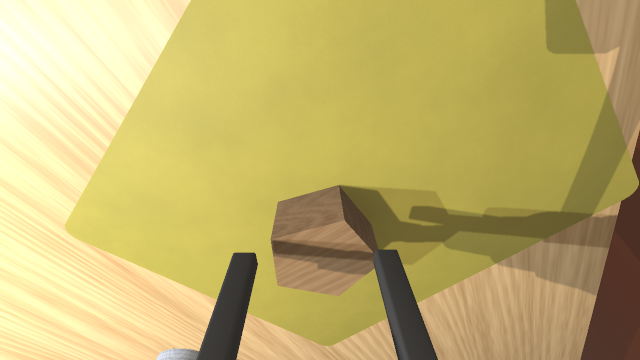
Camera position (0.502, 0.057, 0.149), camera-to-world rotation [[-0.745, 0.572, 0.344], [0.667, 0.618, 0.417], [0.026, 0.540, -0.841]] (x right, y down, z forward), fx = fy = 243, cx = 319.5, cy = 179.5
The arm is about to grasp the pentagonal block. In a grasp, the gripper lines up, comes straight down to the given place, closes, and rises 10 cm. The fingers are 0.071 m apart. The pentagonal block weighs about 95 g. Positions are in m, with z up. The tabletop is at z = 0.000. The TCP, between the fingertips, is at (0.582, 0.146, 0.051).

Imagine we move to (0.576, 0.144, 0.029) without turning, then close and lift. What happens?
It's held firmly, and lifts cleanly.
